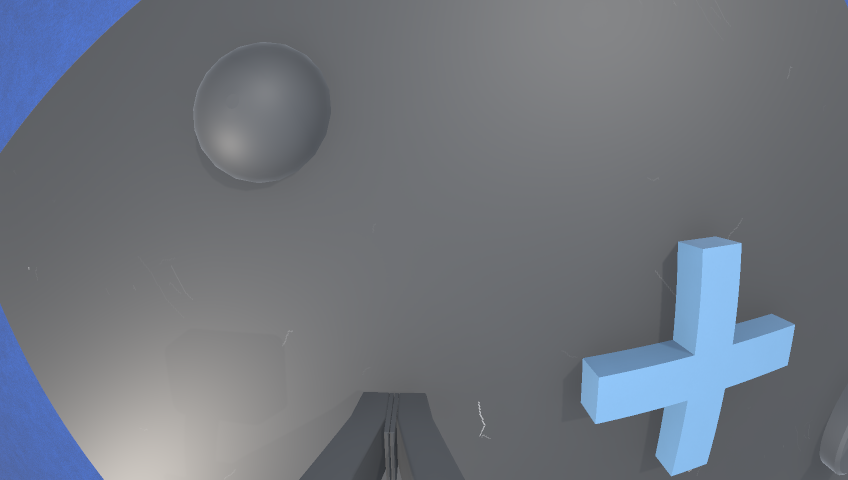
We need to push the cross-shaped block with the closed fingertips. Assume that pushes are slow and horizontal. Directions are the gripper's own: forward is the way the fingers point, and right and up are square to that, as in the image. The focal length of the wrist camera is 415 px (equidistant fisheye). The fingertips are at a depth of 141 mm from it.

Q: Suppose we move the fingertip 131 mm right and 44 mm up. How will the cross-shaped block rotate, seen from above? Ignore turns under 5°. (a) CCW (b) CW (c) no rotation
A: b

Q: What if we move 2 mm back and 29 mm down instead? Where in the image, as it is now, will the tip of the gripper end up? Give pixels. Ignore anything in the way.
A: [396, 477]

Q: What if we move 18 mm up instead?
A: [393, 373]
